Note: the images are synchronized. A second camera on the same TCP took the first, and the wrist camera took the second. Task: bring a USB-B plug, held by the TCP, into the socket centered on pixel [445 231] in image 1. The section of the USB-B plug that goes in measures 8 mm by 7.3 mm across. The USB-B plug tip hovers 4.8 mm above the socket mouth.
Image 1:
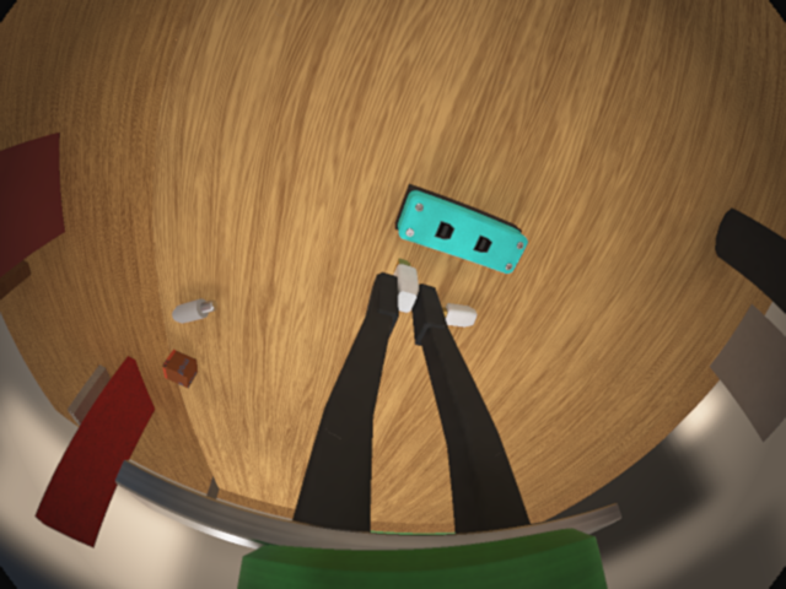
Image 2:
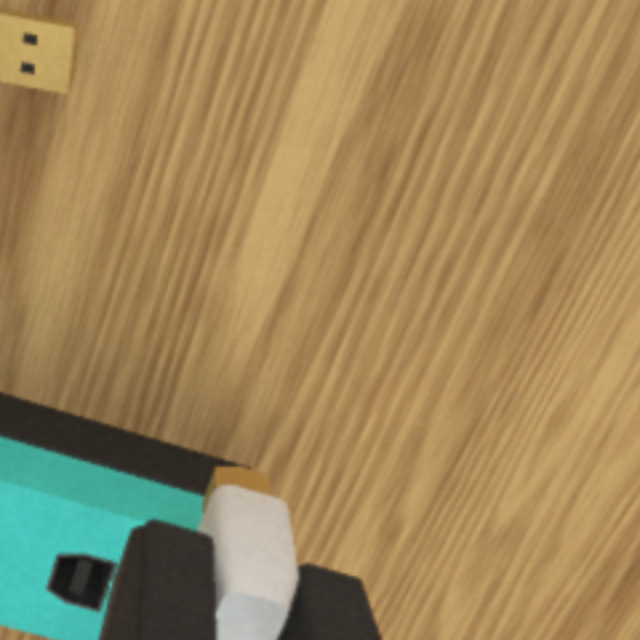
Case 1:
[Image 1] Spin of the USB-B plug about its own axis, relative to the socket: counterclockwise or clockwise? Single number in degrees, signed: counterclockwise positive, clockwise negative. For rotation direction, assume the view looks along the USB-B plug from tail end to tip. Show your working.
Across its tip, its midline runs from (396, 263) to (408, 267)
Matched to the socket, that would run from (396, 263) to (408, 267)
So it's rolled about 0°
=> 0

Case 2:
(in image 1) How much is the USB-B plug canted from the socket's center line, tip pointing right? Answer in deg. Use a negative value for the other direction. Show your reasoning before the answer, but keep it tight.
Tip at (402, 265)
30 mm back along its center line: (404, 297)
If it were straight, that would be at (405, 295)
The difference has a component of 1.3 px left
At about 2.19 px/mm, that's 1.3 / 2.19 = 0.6 mm
Its tail end leans asin(0.6 / 30) = 1° that way, so its tip points right
=> 1

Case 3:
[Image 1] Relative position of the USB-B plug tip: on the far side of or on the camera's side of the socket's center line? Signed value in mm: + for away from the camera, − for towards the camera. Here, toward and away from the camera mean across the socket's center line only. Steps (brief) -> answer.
Image 1: tip at (402, 265), socket at (445, 231)
Image 2: tip at (234, 491), socket at (80, 580)
Let g be the gap along the axis, d the offset away from image 1's camera, and s the offset to the right in image 1
s ≈ -27.1 mm
In image 1 it looks 6.1 mm out along the axis: 0.38 g + 0.9 d + 0.21 s = 6.1
In image 2 it looks -15.4 mm out along the axis: 0.57 g - 0.73 d + 0.38 s = -15.4
Solving: g = 5.1 mm, d = 11.0 mm
=> 11.0
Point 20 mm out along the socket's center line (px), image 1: (452, 245)
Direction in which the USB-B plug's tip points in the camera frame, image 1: [0.00, -0.56, 0.83]
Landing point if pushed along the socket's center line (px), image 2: (233, 474)
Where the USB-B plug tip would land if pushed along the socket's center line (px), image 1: (402, 261)
